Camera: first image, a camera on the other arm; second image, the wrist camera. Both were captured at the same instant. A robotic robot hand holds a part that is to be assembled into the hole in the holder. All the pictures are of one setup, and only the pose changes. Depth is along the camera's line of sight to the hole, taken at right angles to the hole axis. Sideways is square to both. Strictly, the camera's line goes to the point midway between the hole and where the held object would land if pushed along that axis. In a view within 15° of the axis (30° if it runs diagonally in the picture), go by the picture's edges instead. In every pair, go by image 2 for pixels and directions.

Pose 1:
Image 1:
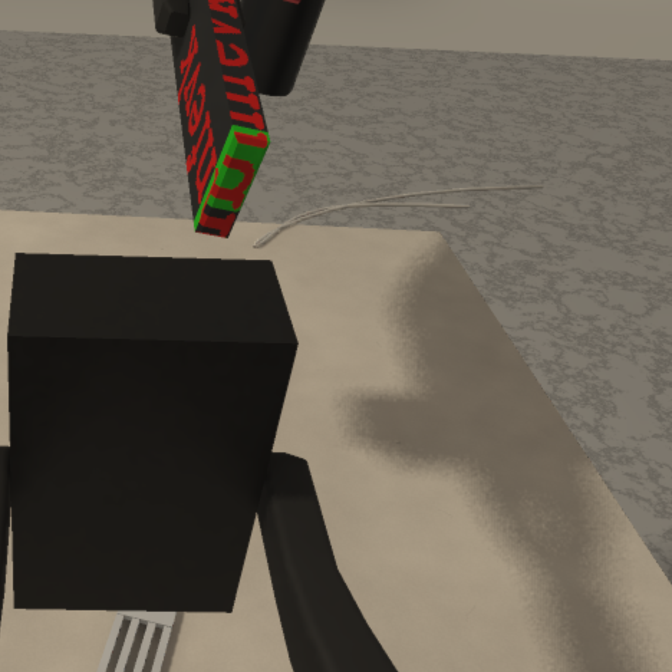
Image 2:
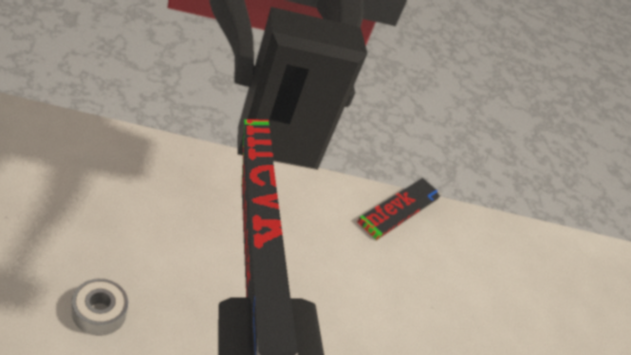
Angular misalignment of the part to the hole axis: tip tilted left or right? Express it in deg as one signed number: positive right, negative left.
-2
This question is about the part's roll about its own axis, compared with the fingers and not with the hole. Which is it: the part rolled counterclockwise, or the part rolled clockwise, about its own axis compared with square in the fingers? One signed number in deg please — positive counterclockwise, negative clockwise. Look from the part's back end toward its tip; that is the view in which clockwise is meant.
0
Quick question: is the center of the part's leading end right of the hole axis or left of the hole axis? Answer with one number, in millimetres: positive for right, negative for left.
-10
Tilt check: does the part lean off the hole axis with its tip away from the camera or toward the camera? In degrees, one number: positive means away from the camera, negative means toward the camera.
8
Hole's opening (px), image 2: (288, 95)

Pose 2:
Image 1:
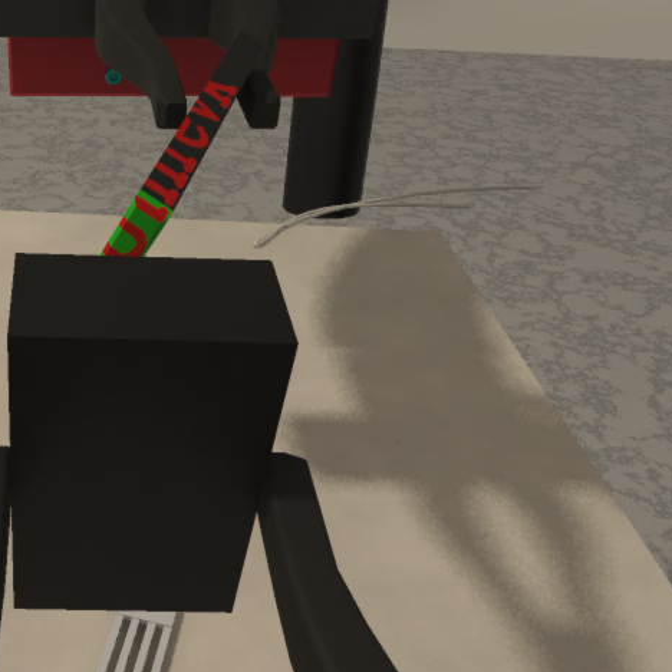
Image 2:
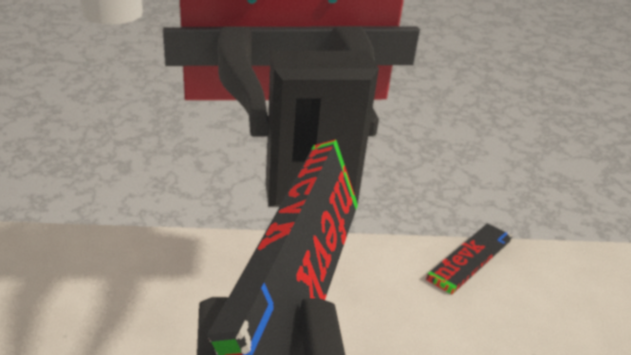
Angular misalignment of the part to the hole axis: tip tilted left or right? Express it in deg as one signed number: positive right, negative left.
18
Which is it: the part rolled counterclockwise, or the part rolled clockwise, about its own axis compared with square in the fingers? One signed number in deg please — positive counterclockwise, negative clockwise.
26
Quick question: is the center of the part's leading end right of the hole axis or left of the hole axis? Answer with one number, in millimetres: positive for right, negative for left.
5
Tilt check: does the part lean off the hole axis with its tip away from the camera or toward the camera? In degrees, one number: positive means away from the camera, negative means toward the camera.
9
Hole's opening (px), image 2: (305, 131)

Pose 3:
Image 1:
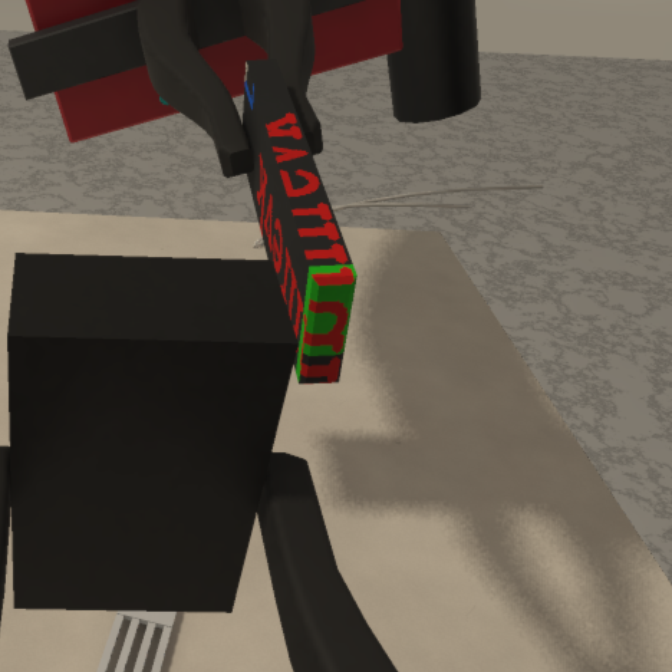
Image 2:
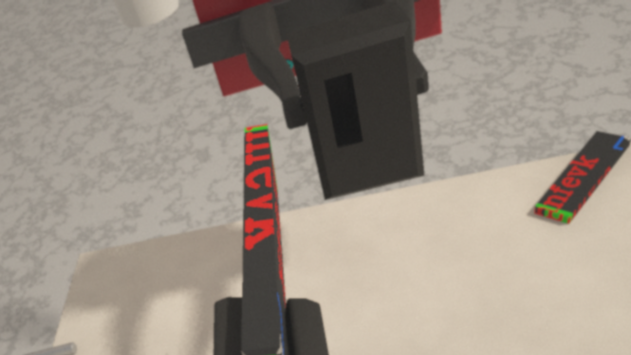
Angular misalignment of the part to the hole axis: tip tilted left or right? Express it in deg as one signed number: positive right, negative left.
1
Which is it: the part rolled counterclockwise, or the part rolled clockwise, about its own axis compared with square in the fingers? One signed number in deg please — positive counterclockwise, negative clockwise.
12
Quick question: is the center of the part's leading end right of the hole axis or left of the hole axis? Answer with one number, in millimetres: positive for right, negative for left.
-23
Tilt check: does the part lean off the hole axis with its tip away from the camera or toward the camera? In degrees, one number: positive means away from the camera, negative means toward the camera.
2
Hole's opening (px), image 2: (344, 112)

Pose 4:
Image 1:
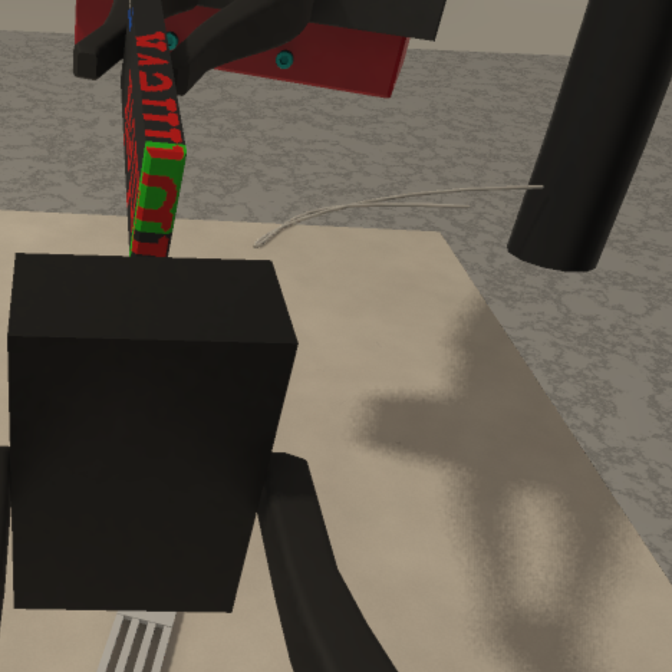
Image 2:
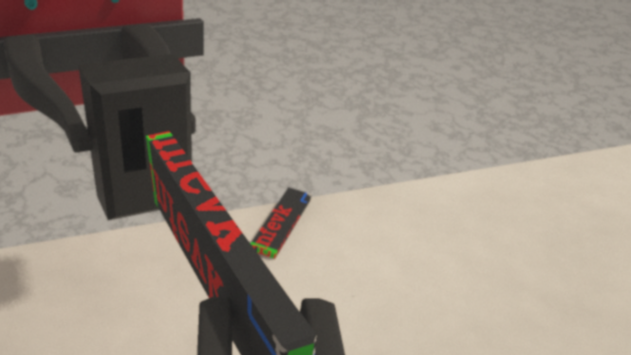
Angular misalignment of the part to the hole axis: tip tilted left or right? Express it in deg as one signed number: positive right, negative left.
1
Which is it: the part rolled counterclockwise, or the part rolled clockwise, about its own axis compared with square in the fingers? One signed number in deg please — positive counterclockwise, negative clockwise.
4
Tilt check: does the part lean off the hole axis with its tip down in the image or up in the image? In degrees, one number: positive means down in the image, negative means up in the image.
1
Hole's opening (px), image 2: (132, 141)

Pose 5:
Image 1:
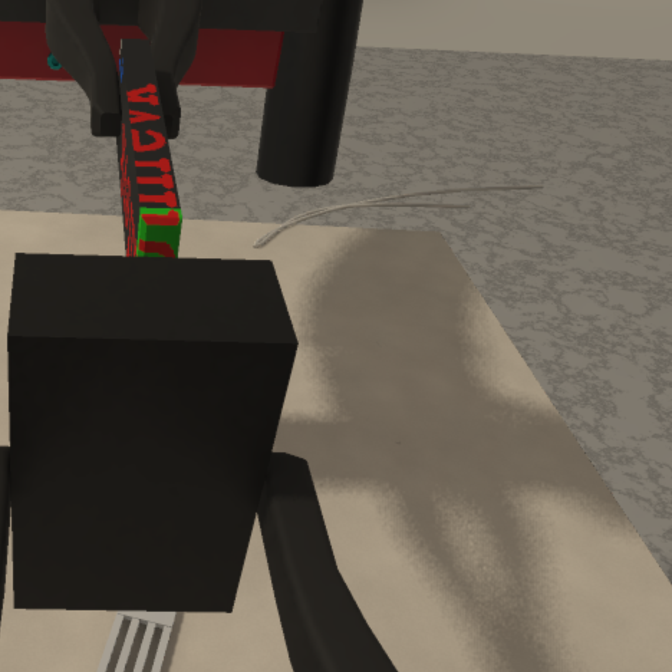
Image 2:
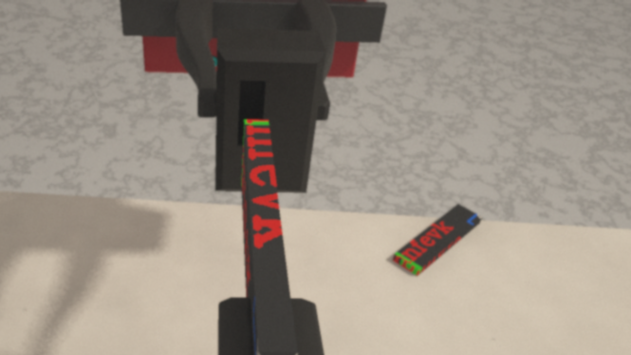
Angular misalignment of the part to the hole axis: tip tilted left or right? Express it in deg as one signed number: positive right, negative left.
0
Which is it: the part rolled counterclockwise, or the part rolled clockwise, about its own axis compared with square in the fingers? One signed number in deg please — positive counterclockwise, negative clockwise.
0
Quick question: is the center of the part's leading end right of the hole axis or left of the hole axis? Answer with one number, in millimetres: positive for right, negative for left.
0
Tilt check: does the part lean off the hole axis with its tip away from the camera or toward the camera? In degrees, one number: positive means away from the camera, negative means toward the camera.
0
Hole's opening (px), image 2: (251, 114)
